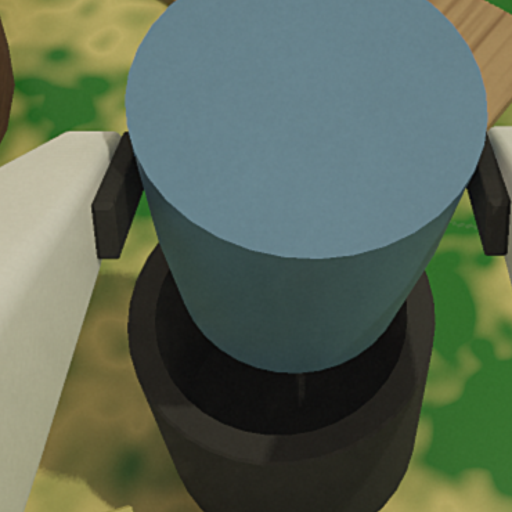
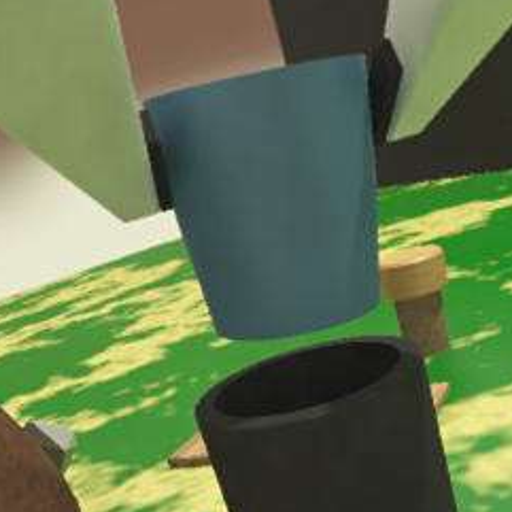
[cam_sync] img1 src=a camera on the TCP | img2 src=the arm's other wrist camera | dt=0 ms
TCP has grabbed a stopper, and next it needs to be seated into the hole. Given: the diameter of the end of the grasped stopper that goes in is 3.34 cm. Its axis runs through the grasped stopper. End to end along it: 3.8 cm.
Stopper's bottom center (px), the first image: (292, 264)
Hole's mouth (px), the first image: (281, 312)
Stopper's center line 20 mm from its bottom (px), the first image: (299, 186)
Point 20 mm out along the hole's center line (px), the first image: (273, 241)
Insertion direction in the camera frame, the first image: [0.02, 0.53, 0.85]
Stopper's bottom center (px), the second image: (297, 314)
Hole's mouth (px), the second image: (305, 376)
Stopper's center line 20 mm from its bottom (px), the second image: (275, 196)
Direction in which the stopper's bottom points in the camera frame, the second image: [0.19, 0.90, 0.39]
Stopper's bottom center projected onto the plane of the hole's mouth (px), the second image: (313, 371)
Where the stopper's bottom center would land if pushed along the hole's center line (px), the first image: (295, 300)

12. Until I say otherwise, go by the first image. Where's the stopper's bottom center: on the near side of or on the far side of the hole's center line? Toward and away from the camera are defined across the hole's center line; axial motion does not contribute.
Far side

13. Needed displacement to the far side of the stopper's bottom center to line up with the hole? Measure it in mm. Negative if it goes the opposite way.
-1.6

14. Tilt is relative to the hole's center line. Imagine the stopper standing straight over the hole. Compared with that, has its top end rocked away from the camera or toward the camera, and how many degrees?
Toward the camera, 2 degrees.

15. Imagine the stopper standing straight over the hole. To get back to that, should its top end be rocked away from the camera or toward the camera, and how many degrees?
Away from the camera, 2 degrees.

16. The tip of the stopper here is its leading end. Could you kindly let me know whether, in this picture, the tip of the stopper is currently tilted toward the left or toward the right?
The tip is tilted toward the left.

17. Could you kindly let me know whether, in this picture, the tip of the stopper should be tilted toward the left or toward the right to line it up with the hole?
The tip should be tilted toward the right.

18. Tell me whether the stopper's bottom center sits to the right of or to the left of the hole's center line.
Right

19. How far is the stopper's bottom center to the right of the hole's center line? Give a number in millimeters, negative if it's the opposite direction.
2.1
